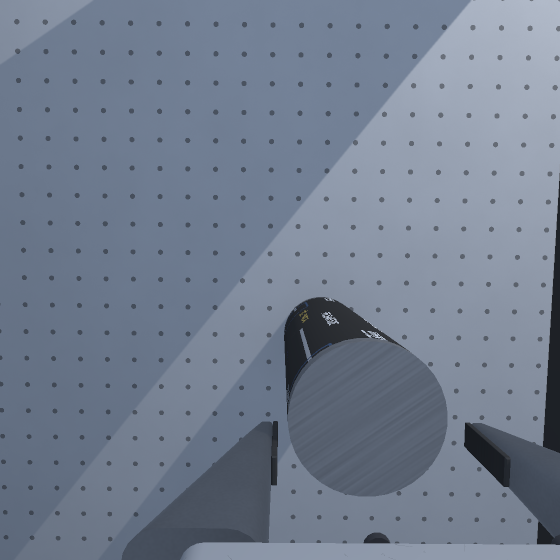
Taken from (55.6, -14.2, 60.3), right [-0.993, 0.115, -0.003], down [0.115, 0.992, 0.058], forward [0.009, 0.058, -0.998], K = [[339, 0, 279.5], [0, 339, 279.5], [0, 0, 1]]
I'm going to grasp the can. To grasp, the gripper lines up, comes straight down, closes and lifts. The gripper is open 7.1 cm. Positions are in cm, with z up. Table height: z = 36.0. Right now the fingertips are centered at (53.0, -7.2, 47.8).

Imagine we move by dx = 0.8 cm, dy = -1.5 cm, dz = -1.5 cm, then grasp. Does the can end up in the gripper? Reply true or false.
true
